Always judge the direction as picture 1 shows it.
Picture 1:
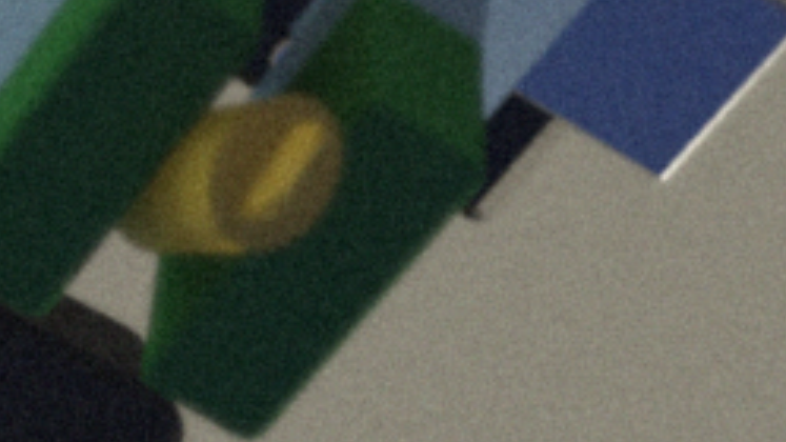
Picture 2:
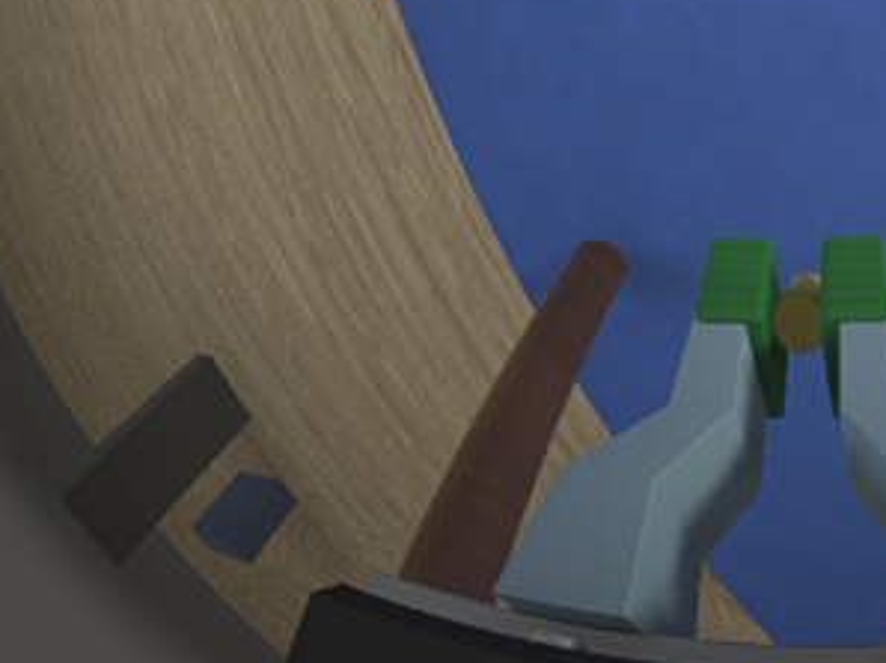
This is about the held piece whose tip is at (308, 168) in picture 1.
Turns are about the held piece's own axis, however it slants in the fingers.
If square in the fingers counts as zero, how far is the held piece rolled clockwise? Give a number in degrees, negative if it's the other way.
5
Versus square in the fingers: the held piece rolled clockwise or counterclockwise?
Clockwise
